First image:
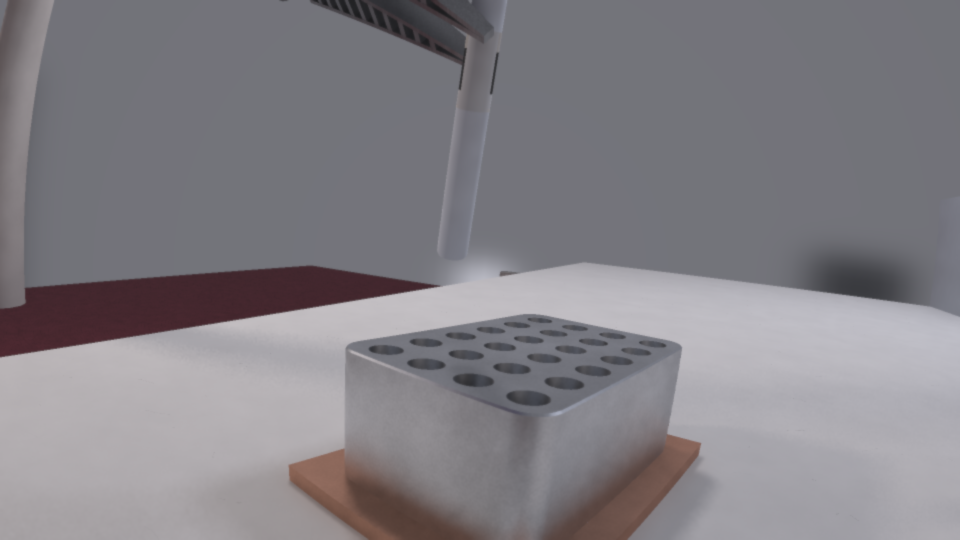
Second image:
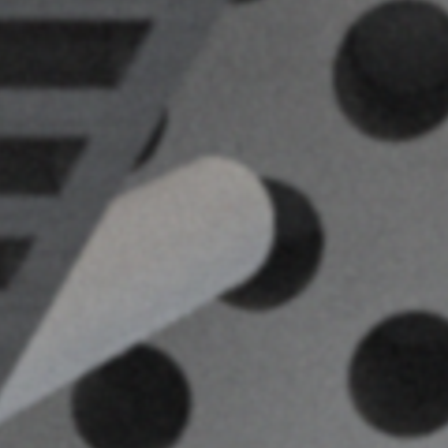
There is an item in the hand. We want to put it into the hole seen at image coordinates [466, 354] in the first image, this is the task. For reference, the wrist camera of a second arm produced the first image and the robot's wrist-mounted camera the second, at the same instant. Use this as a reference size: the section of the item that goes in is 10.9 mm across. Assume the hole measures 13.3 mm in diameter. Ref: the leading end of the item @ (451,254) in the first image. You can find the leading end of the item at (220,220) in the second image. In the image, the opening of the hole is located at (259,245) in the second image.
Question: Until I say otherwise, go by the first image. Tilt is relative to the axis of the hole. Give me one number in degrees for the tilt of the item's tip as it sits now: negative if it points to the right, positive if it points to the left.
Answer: +3.6°
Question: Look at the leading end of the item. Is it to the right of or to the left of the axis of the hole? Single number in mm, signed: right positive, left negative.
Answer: -8.1
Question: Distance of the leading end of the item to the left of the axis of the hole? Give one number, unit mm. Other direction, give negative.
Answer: 8.1
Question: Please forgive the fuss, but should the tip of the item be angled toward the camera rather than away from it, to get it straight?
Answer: Yes
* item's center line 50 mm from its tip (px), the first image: (471,116)
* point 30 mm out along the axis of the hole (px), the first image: (472,274)
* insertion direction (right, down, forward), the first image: [-0.08, 0.99, 0.10]
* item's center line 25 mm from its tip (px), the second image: (83,292)
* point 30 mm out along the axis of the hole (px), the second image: (231,300)
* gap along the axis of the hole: 36.7 mm
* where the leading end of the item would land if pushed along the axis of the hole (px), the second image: (256,163)
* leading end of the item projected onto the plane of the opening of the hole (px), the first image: (444,353)
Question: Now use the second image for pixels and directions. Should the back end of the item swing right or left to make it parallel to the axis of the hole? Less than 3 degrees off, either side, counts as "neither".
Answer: right
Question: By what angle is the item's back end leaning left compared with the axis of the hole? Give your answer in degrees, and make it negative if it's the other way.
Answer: 19.5
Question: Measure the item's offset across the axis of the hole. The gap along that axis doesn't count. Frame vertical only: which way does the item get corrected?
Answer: Toward the bottom
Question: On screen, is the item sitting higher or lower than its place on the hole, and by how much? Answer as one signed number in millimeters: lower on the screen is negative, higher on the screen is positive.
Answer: +8.0 mm
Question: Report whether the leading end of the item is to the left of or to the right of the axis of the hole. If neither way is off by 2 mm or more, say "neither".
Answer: neither
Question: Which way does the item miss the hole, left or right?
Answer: left
